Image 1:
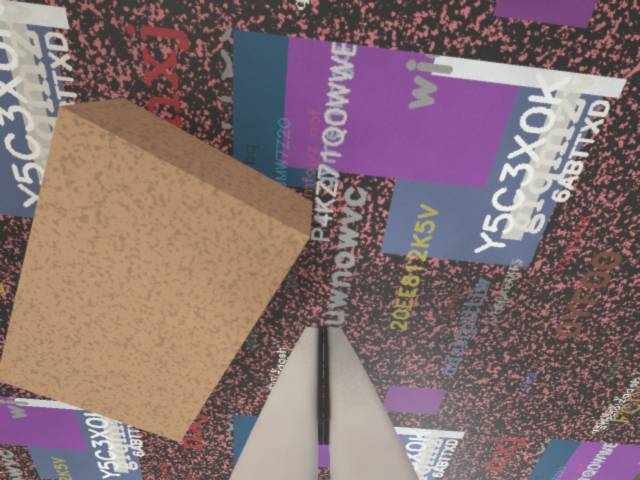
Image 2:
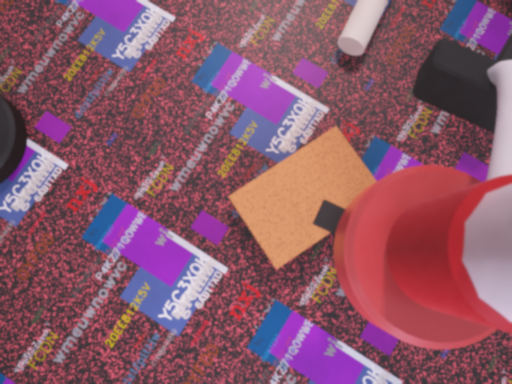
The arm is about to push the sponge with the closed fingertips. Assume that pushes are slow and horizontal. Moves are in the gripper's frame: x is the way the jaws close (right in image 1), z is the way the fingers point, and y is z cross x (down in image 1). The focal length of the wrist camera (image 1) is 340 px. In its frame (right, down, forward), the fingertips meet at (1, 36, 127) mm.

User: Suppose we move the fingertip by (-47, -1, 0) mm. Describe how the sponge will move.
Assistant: It slides, and turns clockwise by about 20° (seen from above).

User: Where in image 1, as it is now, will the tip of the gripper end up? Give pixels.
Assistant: (197, 334)

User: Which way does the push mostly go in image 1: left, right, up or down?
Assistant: left

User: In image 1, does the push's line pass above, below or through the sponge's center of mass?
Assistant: Below it

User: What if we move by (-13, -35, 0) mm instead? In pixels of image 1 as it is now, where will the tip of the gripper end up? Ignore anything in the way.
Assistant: (283, 253)
